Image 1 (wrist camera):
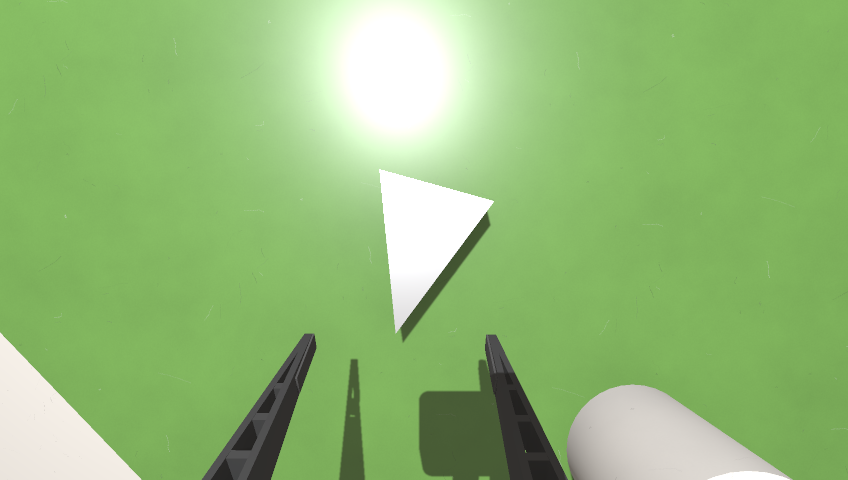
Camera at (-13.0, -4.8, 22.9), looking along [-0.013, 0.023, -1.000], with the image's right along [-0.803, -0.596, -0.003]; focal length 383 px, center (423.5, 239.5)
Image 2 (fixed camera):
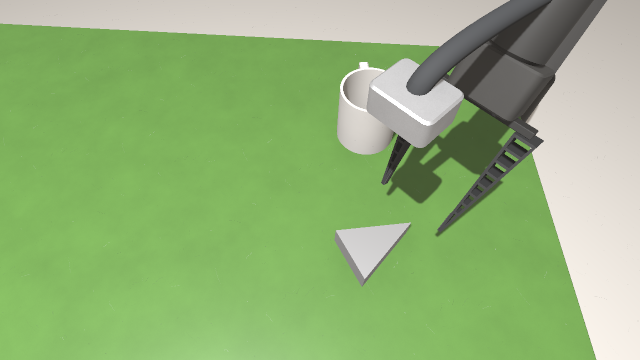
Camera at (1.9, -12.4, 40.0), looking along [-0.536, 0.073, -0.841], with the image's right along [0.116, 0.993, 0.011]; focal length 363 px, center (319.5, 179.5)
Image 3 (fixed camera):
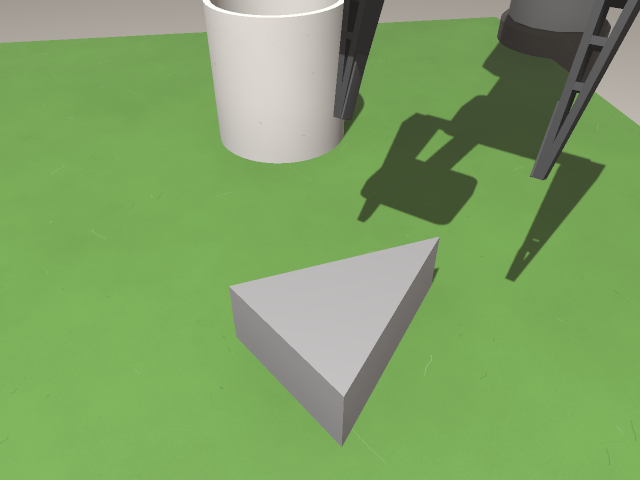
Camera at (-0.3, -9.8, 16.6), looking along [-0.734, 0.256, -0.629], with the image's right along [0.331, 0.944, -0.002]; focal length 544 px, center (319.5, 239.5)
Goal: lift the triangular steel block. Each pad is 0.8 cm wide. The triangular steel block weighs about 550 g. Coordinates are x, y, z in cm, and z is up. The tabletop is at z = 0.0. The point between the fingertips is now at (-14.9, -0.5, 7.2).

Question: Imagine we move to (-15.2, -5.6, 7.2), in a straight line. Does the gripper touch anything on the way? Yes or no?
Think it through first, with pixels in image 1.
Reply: Path of the gripper's tip: (400, 341) to (480, 246)
Height above the table: 7.2 cm to 7.2 cm
Nothing is in the way.
Answer: No

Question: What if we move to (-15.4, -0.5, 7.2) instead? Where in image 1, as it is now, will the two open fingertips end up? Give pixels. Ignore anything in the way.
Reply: (325, 347) and (495, 348)

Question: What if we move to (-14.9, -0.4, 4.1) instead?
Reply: (332, 324) and (473, 325)
